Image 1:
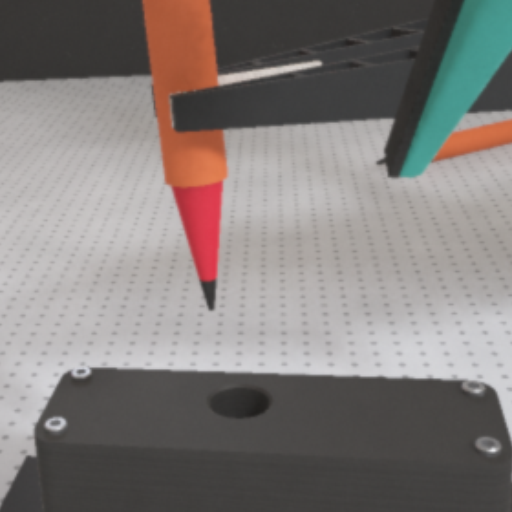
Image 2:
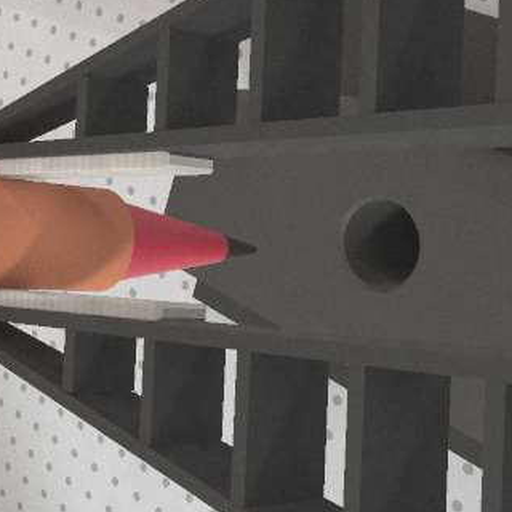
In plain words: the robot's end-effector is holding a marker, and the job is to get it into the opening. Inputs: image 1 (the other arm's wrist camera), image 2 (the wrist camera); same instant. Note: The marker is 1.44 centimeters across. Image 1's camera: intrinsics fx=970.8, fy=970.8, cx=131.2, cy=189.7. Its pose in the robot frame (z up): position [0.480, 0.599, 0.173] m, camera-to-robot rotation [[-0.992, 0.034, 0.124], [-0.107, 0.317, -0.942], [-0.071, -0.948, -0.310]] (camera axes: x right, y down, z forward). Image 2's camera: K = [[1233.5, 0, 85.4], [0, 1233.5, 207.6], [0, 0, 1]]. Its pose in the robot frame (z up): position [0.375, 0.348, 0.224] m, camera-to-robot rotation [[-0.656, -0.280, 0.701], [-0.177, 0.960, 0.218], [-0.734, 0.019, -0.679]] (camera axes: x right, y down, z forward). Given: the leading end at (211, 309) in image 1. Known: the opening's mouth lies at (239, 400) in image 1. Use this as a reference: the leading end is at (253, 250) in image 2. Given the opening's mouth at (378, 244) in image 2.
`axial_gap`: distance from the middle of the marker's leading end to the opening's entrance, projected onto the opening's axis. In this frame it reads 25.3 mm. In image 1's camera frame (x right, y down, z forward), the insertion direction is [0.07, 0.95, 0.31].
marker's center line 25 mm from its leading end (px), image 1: (199, 207)
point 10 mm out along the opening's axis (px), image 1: (237, 363)
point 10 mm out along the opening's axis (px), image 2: (342, 246)
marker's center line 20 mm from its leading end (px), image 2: (160, 243)
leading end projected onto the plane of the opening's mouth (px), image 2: (349, 243)
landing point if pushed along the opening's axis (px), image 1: (216, 404)
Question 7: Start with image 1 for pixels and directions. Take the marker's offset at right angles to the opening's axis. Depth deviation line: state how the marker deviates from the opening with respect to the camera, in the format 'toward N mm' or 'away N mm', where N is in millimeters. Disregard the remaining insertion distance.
toward 1.5 mm
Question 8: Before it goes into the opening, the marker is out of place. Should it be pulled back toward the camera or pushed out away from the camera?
Pushed out
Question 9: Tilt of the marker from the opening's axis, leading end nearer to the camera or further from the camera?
nearer
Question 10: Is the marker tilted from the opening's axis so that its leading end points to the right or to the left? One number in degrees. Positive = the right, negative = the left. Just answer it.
4
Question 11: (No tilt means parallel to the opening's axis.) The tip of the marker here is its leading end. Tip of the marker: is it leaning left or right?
Right.
